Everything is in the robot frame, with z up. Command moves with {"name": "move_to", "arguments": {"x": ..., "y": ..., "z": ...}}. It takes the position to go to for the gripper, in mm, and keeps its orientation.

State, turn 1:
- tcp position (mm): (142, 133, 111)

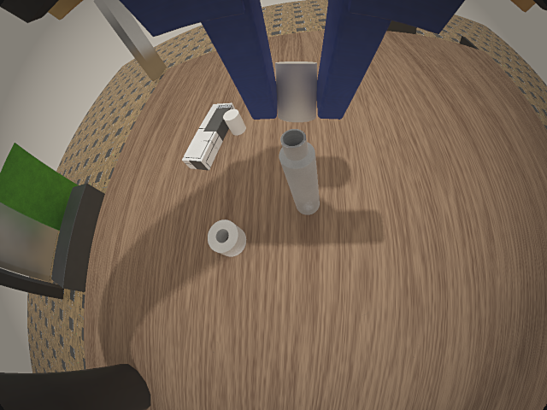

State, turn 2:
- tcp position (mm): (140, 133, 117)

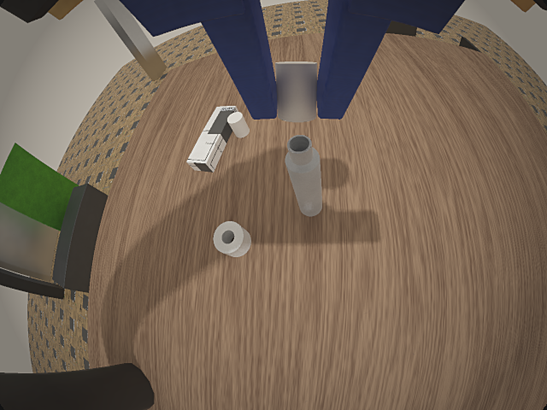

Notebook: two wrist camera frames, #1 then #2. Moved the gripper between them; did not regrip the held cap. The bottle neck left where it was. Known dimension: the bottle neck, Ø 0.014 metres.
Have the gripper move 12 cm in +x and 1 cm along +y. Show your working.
Now at (140, 133, 117)
Move by (120, 10, 0)
x: 140 + 120 = 260
y: 133 + 10 = 143
z: 117 + 0 = 117
Answer: {"name": "move_to", "arguments": {"x": 260, "y": 143, "z": 117}}
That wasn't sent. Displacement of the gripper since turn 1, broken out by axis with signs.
(-2, 0, 6)
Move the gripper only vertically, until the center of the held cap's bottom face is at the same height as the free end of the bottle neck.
{"name": "move_to", "arguments": {"x": 140, "y": 133, "z": 99}}
